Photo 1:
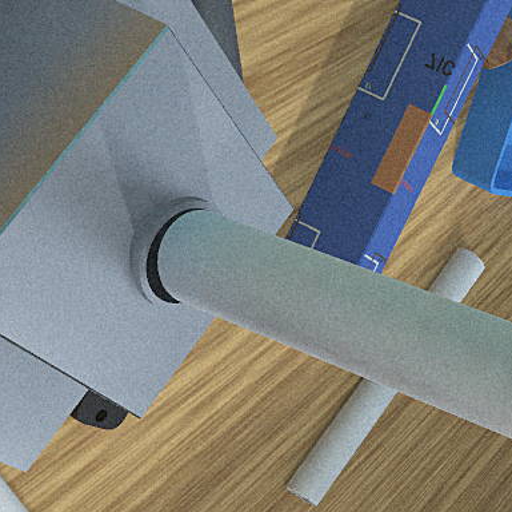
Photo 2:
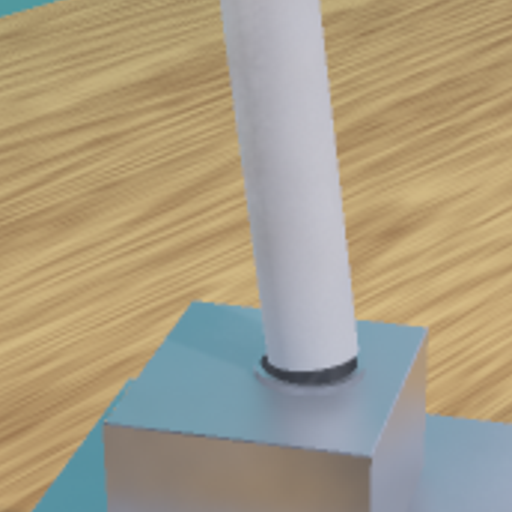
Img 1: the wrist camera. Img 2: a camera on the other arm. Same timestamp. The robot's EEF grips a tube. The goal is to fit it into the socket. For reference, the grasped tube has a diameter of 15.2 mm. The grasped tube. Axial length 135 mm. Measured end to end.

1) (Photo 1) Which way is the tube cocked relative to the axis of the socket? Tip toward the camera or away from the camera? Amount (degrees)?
Away, 7°
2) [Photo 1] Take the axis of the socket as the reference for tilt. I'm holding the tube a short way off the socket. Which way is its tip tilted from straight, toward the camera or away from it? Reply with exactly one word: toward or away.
away
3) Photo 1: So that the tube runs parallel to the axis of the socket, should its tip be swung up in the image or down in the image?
Up
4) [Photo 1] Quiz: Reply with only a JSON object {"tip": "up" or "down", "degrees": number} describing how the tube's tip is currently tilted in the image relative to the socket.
{"tip": "down", "degrees": 5}
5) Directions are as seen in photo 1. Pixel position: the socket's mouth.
(187, 256)
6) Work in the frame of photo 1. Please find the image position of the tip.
(198, 257)
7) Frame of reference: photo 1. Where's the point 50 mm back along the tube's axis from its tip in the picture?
(457, 359)
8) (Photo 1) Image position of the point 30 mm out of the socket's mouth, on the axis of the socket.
(339, 337)
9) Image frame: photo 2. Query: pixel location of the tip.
(313, 353)
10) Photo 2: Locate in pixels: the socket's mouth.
(309, 362)
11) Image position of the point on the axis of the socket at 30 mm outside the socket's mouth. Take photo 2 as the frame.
(309, 193)
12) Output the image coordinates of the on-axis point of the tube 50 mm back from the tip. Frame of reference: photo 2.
(276, 56)
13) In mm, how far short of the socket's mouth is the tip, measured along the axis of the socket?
1 mm
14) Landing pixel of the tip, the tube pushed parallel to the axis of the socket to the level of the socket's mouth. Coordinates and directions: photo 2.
(313, 360)
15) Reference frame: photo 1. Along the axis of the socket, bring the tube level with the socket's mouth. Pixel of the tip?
(191, 254)
